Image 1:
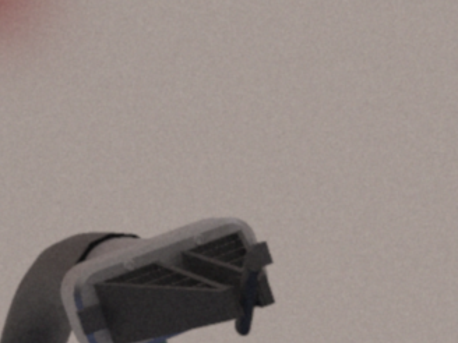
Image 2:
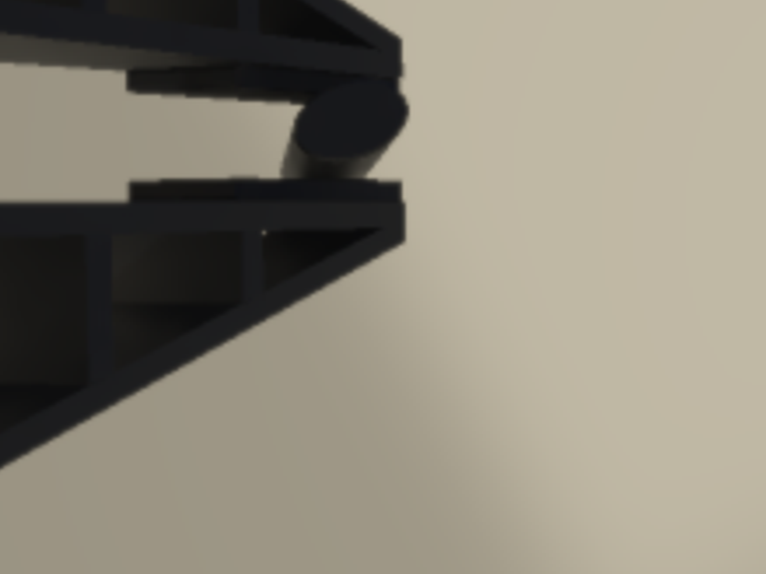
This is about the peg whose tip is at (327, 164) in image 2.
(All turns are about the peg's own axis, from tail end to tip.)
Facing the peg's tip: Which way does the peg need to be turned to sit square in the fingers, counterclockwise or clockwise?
counterclockwise
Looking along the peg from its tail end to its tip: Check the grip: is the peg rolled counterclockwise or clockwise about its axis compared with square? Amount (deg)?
20.9° counterclockwise
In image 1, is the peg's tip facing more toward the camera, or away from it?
toward
